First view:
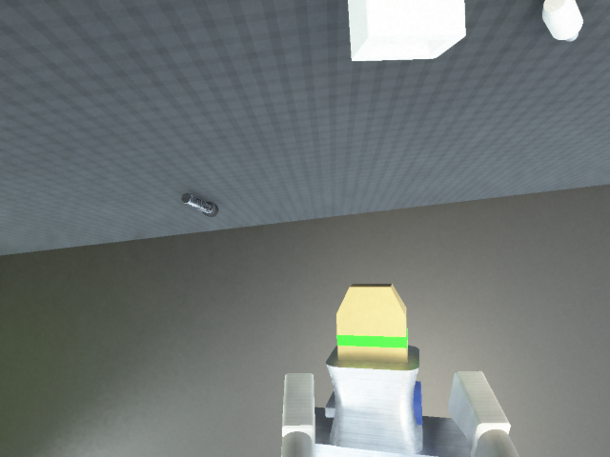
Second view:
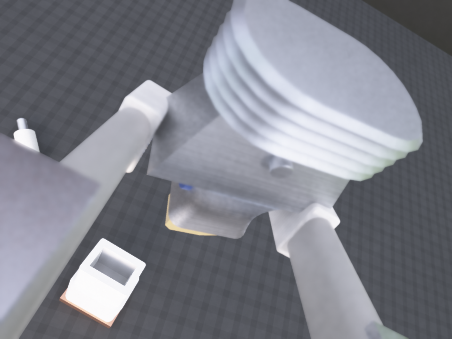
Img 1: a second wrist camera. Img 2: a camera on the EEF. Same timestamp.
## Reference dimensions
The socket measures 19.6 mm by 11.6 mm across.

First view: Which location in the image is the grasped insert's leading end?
(371, 285)
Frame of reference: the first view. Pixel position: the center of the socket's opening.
(405, 48)
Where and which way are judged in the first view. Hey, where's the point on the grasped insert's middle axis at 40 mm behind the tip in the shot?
(376, 425)
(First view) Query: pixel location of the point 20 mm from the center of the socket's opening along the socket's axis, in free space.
(408, 121)
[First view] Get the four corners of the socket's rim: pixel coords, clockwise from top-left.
(378, 41), (448, 39), (429, 54), (365, 56)
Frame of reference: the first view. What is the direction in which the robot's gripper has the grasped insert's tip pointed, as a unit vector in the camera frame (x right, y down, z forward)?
[-0.04, -1.00, 0.00]
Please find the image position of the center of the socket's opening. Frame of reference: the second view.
(114, 265)
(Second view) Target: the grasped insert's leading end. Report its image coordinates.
(185, 223)
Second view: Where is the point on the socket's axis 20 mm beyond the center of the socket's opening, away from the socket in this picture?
(123, 249)
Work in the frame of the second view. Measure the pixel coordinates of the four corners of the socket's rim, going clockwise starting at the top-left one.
(104, 246), (137, 266), (124, 286), (89, 265)
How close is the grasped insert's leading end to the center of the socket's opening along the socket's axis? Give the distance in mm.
66 mm
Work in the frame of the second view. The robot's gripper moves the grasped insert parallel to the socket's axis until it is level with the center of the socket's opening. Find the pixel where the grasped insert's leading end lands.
(137, 283)
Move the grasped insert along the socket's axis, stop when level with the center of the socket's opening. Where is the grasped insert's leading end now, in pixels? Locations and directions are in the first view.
(356, 47)
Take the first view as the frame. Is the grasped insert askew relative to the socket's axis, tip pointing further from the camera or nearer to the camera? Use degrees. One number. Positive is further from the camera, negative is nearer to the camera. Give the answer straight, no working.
5.0
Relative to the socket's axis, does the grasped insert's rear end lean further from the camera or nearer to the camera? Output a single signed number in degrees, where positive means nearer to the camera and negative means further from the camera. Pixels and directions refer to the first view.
5.0
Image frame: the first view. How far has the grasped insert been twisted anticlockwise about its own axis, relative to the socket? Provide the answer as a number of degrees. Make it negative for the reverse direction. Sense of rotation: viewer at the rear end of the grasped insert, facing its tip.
23.3
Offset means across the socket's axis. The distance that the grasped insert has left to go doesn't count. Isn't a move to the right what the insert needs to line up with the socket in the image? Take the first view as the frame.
Yes
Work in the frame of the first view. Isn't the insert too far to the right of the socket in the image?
No
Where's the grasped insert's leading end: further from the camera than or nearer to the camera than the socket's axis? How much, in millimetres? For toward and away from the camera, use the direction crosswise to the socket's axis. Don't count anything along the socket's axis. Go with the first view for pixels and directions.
Nearer, 6 mm
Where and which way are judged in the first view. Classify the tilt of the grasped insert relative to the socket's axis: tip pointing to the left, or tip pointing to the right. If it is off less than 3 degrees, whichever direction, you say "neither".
neither
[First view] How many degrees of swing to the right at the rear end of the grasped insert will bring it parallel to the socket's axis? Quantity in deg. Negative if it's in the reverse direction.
0.8
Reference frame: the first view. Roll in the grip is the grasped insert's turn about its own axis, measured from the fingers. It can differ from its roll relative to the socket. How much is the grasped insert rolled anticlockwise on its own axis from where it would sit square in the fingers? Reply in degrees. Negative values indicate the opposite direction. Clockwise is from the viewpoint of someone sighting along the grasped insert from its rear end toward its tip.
15.4
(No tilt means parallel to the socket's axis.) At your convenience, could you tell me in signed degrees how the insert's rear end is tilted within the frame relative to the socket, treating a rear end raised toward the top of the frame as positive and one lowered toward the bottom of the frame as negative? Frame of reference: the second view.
-5.0°
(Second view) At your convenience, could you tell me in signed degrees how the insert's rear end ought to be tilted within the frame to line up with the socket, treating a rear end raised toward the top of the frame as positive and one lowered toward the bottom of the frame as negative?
+5.0°
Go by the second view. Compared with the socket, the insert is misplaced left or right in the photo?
Right
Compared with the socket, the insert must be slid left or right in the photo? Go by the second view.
Left
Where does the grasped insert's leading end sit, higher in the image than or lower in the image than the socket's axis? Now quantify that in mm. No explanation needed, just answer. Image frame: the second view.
Lower, 7 mm
